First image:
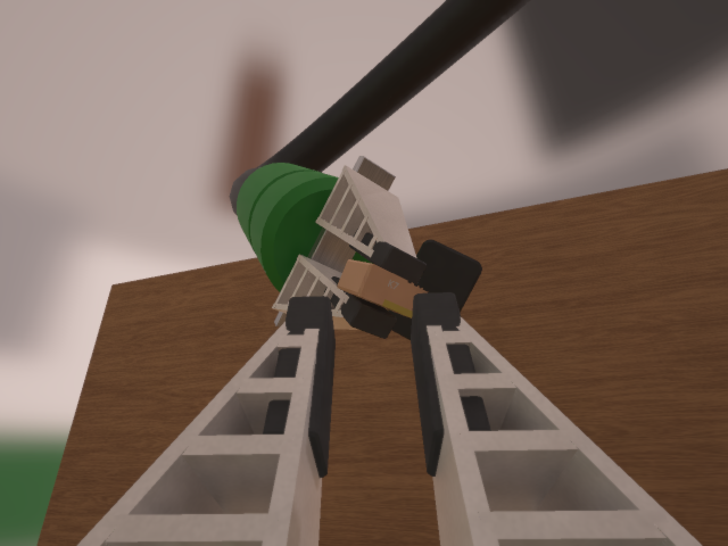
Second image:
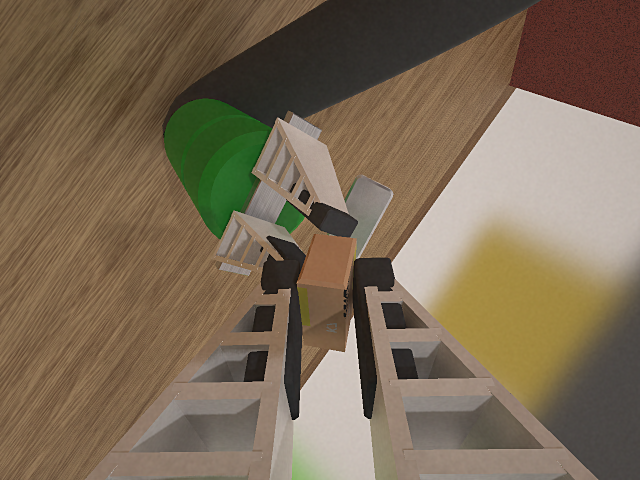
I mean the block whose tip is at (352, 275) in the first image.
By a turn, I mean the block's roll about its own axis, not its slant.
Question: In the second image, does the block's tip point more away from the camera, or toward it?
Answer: away
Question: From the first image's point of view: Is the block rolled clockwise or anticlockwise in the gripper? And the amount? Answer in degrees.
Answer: anticlockwise, 12°
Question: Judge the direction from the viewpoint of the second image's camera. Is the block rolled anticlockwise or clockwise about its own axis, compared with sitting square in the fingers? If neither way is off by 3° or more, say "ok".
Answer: clockwise
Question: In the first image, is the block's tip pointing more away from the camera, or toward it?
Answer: toward
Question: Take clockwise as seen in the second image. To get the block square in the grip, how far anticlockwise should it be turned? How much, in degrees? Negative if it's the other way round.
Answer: +12
